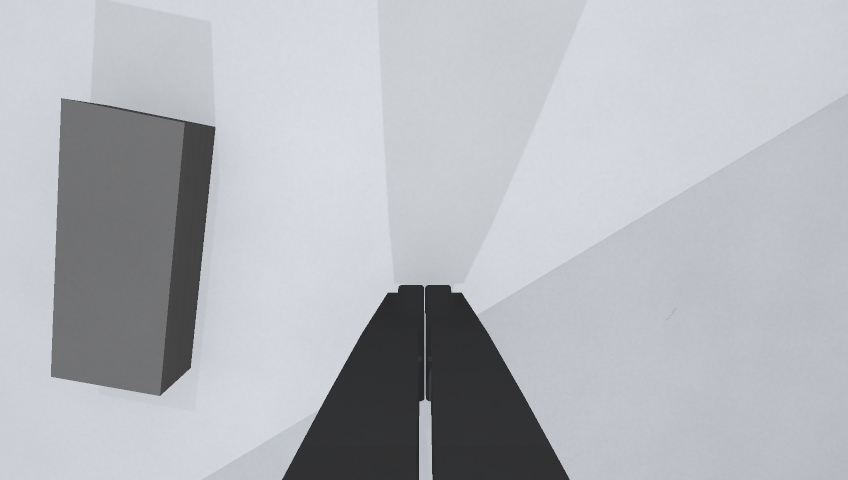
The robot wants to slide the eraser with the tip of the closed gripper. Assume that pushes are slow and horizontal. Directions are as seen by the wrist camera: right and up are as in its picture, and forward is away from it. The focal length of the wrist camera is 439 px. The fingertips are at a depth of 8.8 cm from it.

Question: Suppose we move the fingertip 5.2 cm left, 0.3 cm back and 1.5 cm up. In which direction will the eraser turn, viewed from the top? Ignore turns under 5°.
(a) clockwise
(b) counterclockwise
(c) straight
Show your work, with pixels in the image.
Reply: The push goes from [424, 304] to [157, 231].
In the image, it goes mostly left.
The center of mass is at [134, 250]. Projected to the push's height, it's at [138, 249].
The push's line passes above the center of mass.
Pushing left, above the center of mass, turns it counterclockwise.
Answer: b
